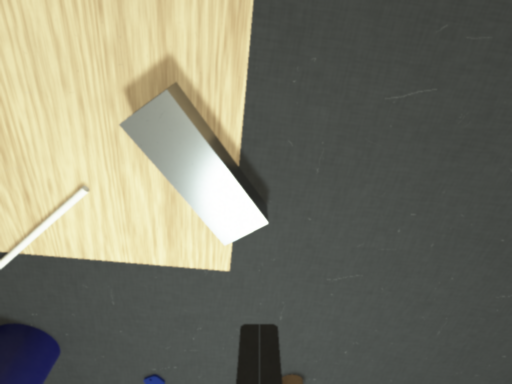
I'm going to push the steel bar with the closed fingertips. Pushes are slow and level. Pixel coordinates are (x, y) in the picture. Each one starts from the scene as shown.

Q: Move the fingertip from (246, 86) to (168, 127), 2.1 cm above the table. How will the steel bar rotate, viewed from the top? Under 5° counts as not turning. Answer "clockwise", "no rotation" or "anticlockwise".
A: anticlockwise

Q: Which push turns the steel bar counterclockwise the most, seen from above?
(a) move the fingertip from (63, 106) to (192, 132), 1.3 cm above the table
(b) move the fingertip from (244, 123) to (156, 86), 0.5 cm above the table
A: (b)

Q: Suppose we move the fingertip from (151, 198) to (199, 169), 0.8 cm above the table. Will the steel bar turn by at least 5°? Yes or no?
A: No

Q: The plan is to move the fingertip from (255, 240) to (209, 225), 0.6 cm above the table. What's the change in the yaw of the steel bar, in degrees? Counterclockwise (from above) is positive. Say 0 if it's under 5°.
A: -14

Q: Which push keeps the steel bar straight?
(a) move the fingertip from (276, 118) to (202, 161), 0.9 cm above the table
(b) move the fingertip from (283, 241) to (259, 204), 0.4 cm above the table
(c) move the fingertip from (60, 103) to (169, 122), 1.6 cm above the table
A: (b)

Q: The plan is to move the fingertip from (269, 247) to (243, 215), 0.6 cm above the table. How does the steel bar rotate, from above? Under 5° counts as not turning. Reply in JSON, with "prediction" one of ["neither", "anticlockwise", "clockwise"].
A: {"prediction": "neither"}

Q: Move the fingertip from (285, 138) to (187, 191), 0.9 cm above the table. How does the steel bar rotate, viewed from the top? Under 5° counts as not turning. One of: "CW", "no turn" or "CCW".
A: CW

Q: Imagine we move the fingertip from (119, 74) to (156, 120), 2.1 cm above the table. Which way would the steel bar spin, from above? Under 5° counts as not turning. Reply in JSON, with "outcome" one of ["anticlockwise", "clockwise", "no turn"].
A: {"outcome": "no turn"}
